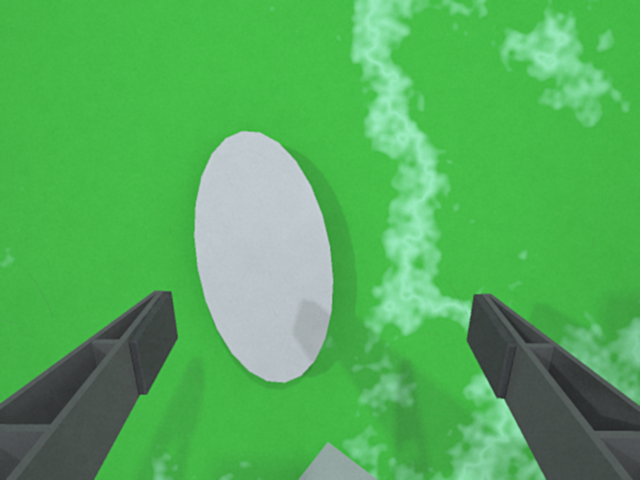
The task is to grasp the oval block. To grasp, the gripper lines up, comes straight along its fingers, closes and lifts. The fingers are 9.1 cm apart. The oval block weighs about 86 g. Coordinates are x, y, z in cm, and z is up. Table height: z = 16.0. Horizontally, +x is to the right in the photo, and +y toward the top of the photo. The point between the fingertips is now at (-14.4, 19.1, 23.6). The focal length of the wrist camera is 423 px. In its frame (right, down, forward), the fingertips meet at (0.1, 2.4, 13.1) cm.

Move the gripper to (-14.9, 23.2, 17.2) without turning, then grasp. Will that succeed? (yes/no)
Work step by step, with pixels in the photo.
Open fingertips: (211, 196) and (409, 198)
Their height above the table: 1.2 cm
Way in: a finger hits the oval block at (199, 220).
Answer: no
